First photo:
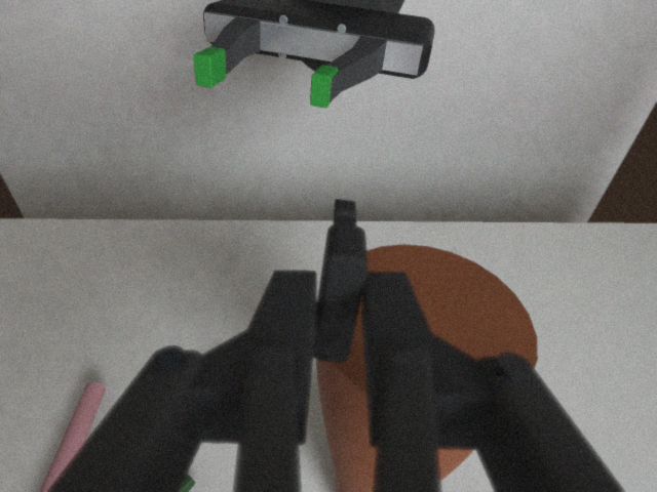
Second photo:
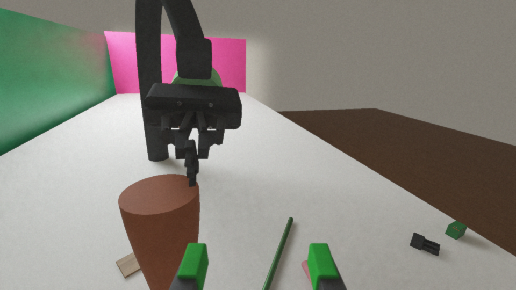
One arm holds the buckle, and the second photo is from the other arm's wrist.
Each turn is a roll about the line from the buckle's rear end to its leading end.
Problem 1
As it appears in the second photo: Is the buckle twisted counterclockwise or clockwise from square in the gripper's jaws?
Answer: Counterclockwise
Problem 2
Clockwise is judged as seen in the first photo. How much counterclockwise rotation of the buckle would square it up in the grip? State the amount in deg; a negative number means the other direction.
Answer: 7
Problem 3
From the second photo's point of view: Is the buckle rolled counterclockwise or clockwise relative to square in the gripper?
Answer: Counterclockwise
